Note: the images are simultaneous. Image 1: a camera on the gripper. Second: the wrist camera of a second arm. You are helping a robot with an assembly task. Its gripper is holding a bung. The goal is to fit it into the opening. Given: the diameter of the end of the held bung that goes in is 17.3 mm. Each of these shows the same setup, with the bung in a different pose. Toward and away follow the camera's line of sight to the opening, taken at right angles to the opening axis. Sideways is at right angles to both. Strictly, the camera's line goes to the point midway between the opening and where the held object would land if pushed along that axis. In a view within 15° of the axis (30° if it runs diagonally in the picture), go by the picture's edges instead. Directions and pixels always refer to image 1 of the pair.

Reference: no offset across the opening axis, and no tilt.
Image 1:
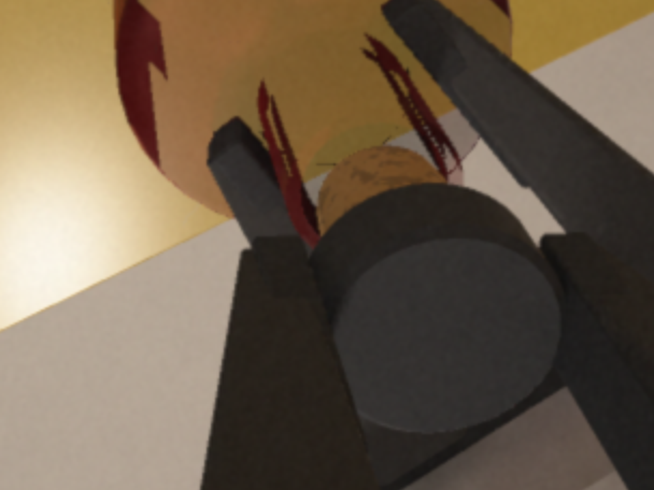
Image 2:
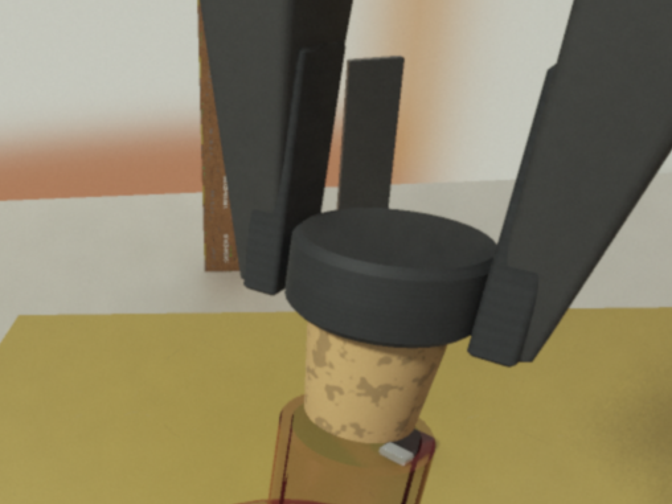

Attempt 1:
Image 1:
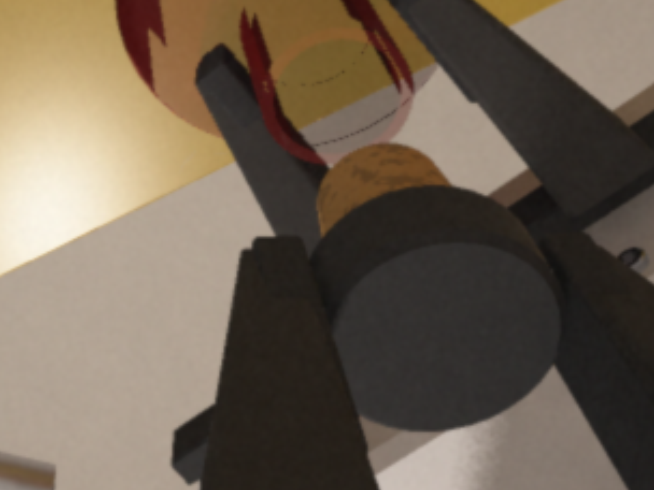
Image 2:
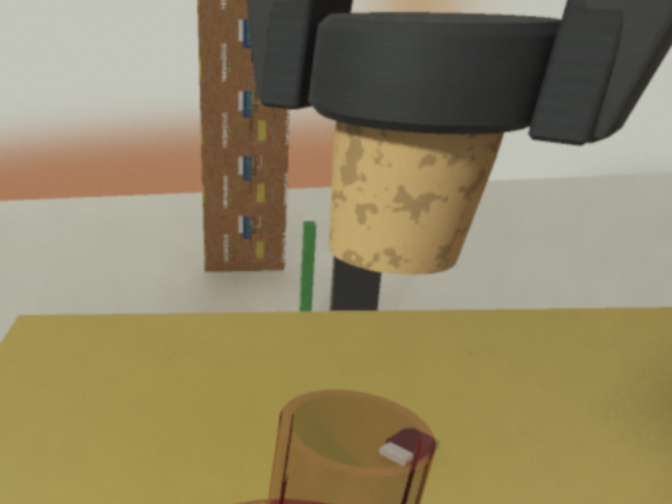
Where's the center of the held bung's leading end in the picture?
(380, 198)
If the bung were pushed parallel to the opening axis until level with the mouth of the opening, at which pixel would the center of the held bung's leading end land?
(336, 97)

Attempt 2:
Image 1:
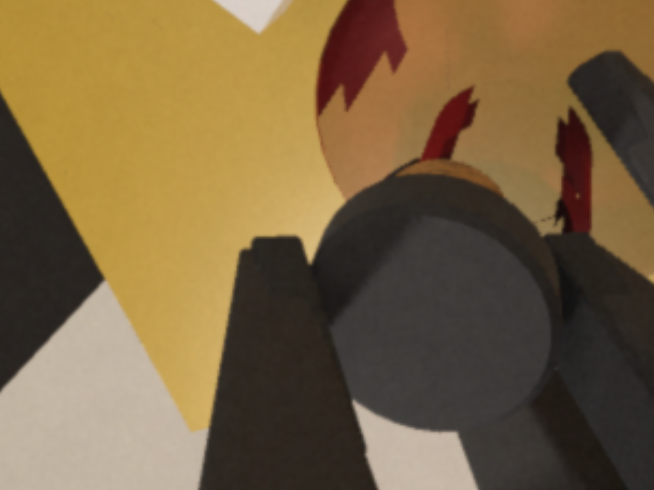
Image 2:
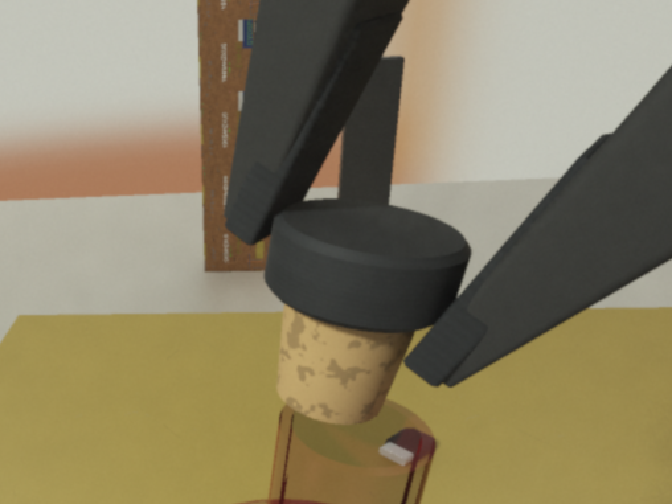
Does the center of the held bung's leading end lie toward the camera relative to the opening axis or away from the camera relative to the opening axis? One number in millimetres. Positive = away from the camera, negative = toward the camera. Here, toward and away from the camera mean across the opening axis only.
-1.0
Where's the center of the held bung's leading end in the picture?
(444, 219)
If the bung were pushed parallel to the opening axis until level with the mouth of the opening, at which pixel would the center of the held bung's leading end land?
(446, 210)

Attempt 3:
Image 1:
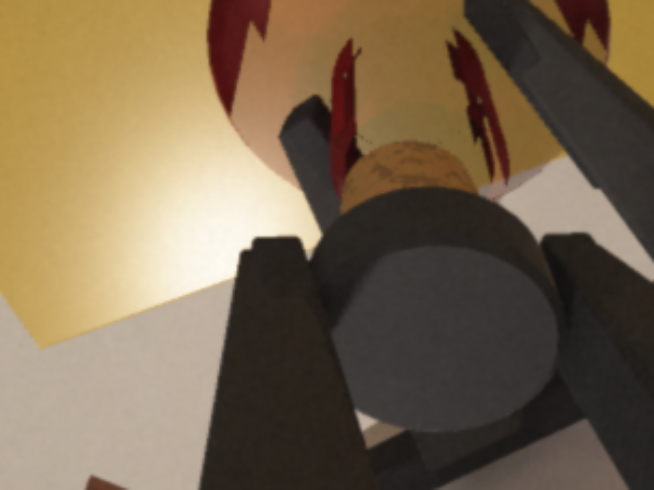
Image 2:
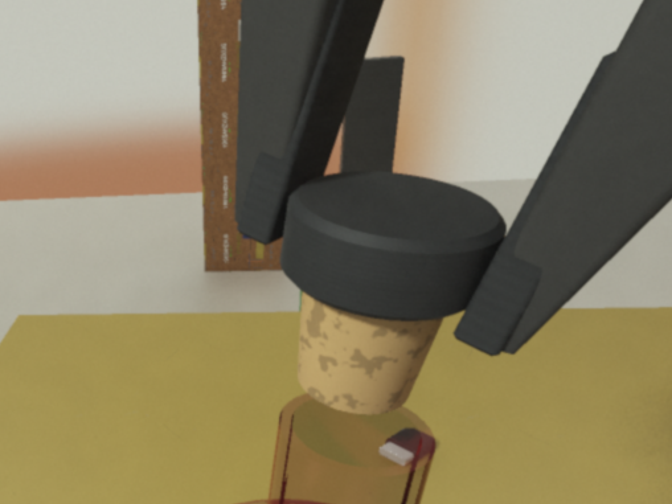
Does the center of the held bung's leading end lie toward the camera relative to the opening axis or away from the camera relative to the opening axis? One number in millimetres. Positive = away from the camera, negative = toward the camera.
-0.3
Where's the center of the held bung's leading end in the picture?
(407, 196)
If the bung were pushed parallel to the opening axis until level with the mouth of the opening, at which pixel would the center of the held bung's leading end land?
(404, 167)

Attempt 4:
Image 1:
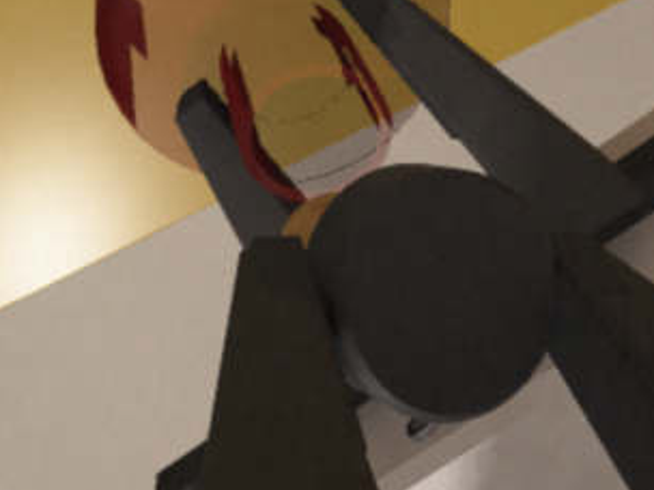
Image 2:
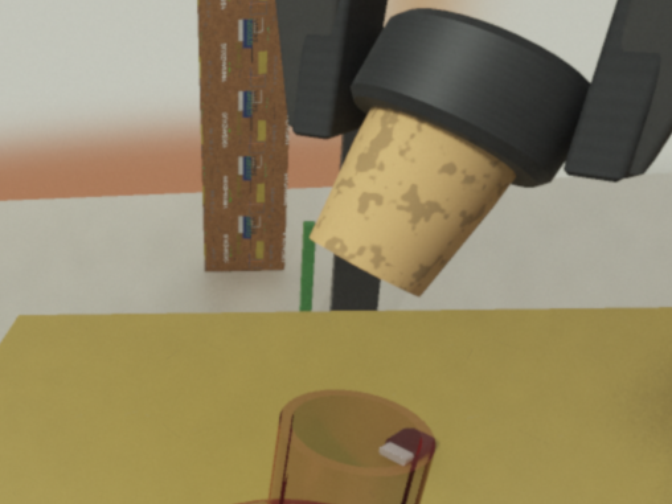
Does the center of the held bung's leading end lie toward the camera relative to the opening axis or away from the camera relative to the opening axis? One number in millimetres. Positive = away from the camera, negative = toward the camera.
+2.4
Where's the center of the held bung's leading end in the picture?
(336, 255)
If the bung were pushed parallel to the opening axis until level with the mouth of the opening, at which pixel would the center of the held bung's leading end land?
(300, 156)
